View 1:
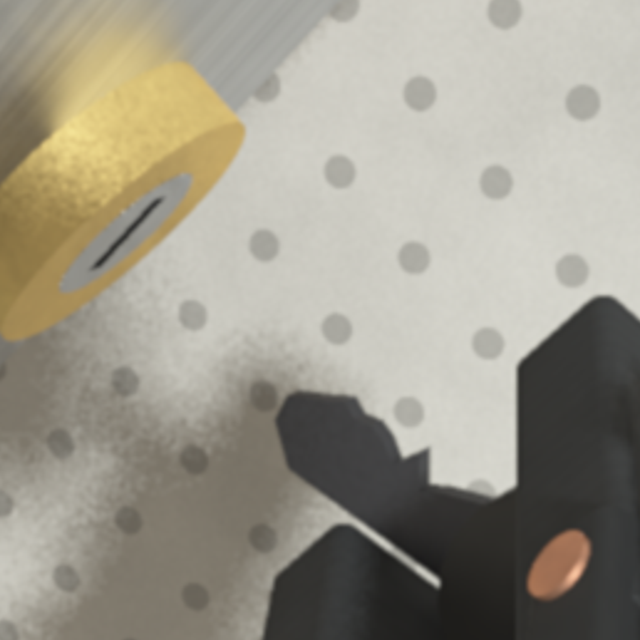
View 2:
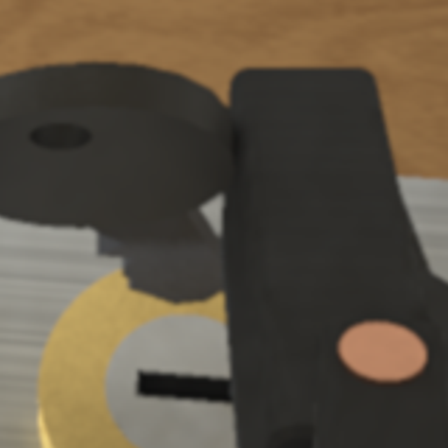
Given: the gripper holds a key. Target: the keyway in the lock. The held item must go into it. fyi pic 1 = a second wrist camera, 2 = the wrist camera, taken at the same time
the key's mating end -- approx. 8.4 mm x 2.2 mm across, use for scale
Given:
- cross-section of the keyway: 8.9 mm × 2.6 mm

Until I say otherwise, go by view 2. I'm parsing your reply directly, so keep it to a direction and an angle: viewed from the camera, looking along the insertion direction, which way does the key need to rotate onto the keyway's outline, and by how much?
clockwise 4°
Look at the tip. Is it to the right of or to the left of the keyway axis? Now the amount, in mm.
Left, 0.6 mm
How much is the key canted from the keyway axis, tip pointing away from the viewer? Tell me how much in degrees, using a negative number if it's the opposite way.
9
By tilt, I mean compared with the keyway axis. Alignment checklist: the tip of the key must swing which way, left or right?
left
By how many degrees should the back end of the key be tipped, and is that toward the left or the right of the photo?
16°, toward the right.
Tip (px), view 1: (286, 404)
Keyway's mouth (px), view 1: (126, 233)
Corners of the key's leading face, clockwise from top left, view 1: (287, 395), (299, 389), (286, 414), (274, 420)
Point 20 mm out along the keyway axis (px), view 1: (289, 414)
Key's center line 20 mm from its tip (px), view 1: (481, 545)
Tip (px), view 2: (190, 290)
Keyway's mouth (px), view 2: (186, 387)
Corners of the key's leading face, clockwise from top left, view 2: (174, 279), (205, 276), (206, 301), (175, 305)
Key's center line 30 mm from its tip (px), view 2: (77, 136)
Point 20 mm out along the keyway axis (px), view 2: (197, 283)
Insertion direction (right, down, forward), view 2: [0.05, 0.53, 0.85]
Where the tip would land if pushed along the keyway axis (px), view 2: (179, 390)
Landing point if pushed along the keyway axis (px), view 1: (128, 229)
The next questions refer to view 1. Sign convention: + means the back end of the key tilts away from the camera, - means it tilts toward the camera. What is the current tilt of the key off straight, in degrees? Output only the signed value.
-14
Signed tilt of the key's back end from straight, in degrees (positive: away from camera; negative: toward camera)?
-14°
